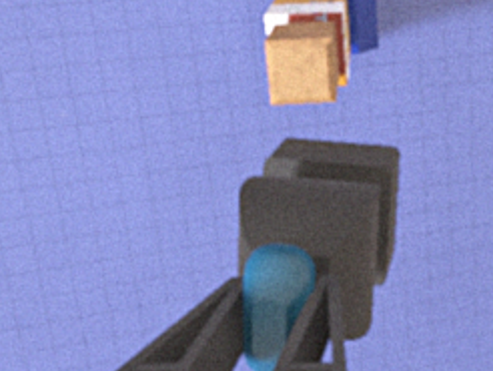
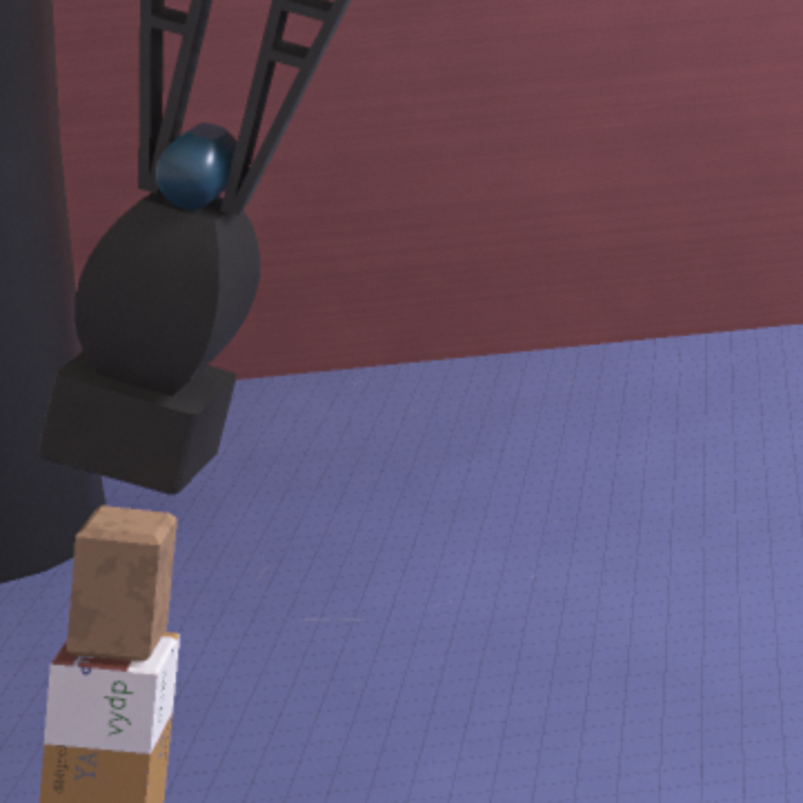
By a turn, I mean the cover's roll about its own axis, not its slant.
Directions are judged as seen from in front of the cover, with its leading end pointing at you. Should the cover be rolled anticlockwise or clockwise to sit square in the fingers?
Clockwise
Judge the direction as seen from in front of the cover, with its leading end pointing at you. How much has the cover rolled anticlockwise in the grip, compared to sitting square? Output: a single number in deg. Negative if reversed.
6
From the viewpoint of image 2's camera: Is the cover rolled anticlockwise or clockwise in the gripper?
Clockwise
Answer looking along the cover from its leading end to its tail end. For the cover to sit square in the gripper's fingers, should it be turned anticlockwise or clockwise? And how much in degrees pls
6° clockwise
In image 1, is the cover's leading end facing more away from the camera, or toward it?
Away
